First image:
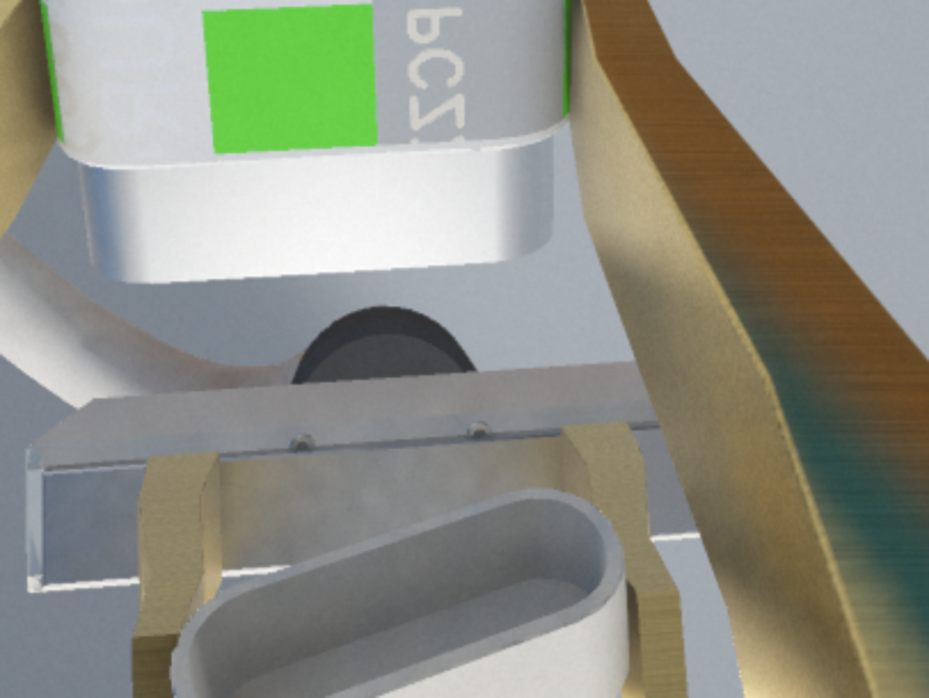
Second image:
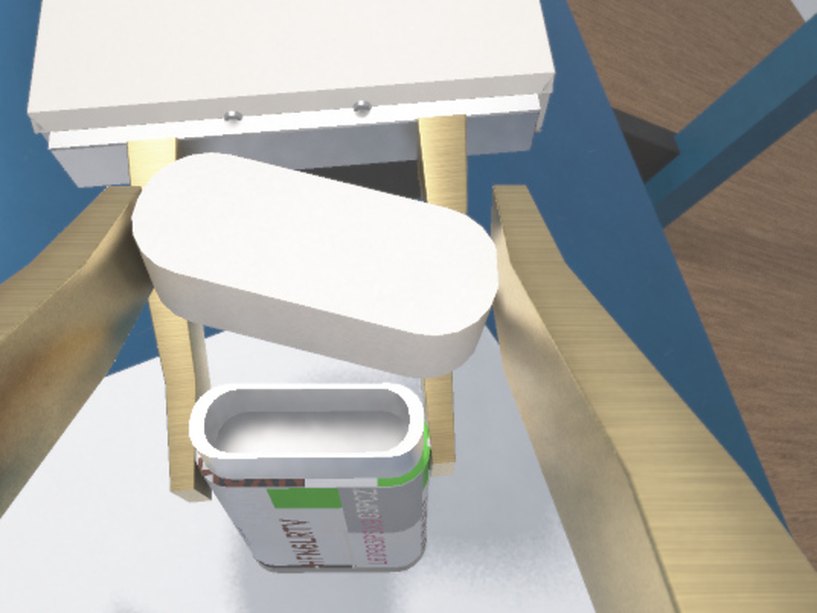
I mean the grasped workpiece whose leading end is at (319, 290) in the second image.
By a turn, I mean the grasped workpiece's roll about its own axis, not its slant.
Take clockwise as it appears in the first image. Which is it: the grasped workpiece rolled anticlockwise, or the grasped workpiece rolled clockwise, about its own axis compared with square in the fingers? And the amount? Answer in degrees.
14° anticlockwise

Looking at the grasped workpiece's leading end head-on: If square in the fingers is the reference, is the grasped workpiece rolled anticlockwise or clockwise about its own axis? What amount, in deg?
14° anticlockwise

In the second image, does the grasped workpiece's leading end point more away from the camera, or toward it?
Away
